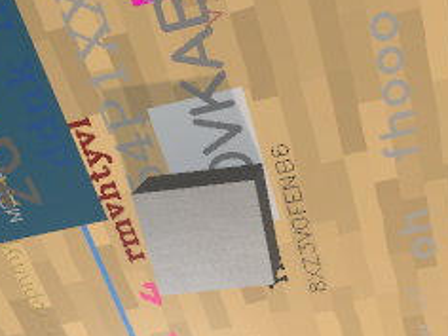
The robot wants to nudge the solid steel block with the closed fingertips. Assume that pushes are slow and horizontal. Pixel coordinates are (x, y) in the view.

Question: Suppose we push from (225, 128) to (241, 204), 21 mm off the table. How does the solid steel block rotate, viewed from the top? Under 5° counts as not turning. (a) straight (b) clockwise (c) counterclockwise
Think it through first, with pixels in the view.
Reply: In the view, it goes mostly down.
The center of mass is at (211, 229). Projected to the push's height, it's at (207, 236).
The push's line passes right of the center of mass.
Pushing down, right of the center of mass, turns it clockwise.
Answer: b
